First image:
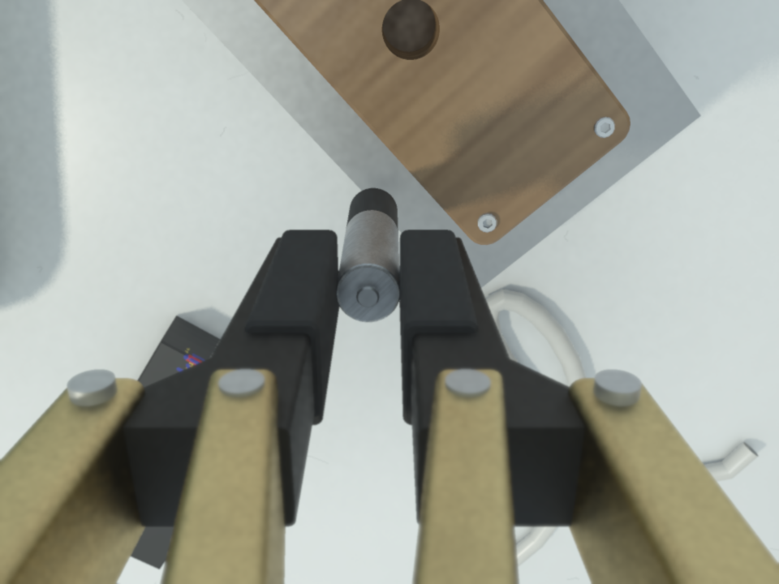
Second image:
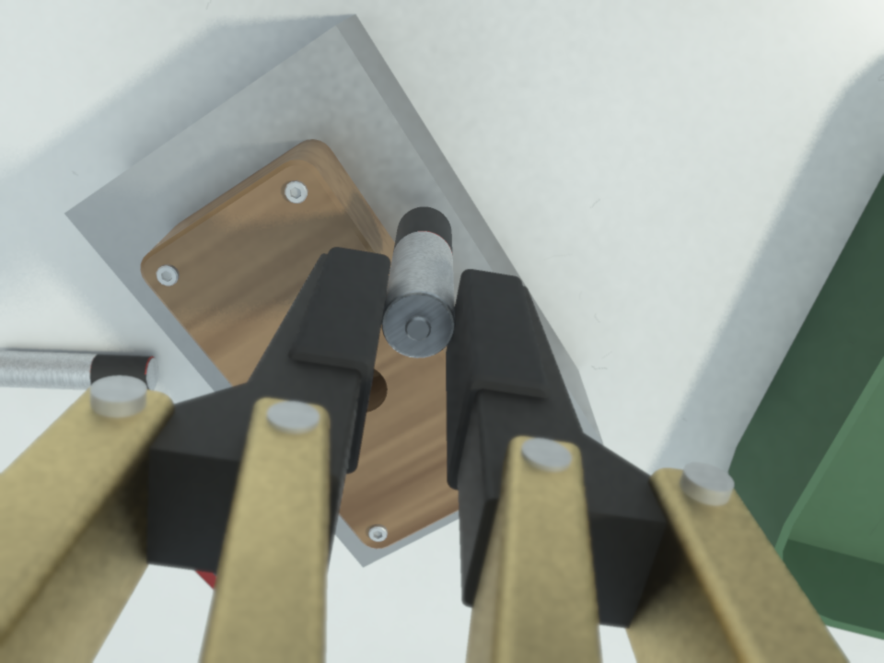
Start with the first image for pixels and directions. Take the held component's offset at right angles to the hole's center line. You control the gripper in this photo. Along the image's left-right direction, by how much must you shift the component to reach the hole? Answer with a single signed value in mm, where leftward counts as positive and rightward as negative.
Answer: -7.7 mm
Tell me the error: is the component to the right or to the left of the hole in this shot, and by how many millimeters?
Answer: To the left, 7.7 millimeters
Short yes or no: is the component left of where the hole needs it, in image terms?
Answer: Yes
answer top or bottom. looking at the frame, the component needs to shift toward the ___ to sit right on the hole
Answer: top
